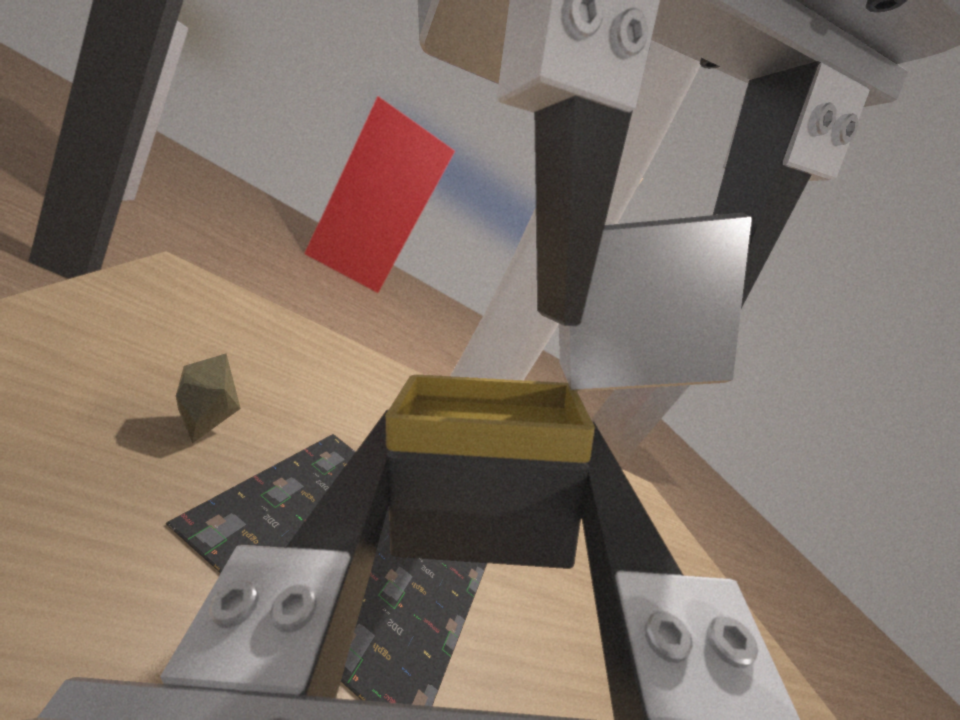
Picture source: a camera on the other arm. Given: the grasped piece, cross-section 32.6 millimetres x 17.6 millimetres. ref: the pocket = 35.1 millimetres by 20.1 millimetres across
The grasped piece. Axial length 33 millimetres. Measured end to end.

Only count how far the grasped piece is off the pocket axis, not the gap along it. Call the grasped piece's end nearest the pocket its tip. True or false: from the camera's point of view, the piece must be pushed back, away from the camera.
False

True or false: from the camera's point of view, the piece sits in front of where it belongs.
False

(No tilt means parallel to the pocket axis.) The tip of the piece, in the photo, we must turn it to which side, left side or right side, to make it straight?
left

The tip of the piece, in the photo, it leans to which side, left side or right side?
right

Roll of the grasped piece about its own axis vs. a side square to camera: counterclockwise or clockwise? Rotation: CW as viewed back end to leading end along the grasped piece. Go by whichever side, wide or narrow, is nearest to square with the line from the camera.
counterclockwise

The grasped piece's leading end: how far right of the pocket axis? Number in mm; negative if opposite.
30.4

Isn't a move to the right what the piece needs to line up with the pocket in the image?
No

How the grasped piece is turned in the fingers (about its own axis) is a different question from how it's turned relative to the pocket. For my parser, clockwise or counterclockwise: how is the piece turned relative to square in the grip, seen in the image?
clockwise

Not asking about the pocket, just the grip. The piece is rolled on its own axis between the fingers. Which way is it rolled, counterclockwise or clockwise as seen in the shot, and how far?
Clockwise, 26.8°

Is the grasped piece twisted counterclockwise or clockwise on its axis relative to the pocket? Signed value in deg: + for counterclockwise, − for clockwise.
-0.6

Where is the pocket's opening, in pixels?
(490, 398)

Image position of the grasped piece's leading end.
(636, 374)

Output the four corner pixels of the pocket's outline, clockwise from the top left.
(416, 376), (566, 385), (584, 425), (395, 414)

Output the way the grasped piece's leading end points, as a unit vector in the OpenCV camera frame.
[0.09, 0.95, 0.30]

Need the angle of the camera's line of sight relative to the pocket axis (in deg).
66.8 deg

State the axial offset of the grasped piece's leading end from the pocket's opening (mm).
3.4 mm

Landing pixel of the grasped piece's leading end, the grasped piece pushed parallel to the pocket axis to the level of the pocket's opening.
(634, 388)

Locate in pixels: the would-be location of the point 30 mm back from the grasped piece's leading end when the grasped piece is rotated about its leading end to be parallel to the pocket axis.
(660, 237)
